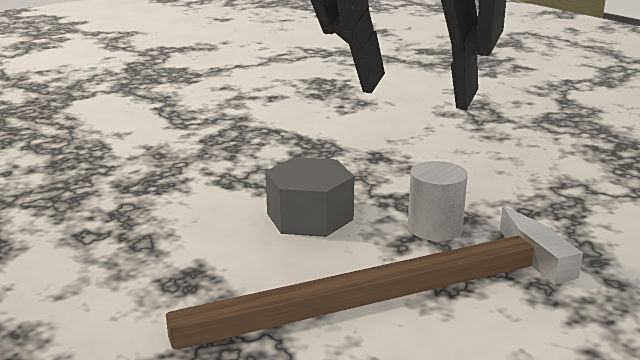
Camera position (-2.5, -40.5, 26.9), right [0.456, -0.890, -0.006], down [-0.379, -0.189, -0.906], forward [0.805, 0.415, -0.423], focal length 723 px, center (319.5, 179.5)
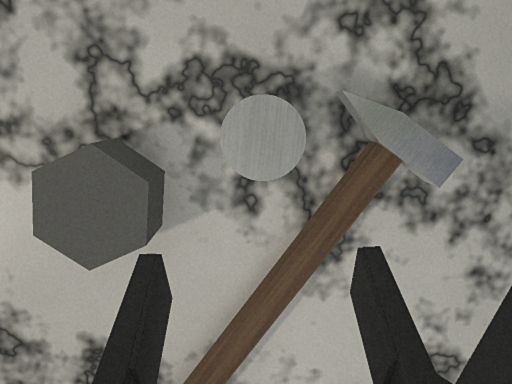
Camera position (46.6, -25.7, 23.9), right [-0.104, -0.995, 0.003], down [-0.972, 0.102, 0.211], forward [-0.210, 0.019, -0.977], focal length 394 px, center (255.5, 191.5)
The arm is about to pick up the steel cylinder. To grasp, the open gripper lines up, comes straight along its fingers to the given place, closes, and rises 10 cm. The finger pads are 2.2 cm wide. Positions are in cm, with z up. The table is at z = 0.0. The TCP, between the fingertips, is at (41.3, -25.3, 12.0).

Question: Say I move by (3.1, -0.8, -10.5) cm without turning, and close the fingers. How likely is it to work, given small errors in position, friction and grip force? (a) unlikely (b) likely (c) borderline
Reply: b
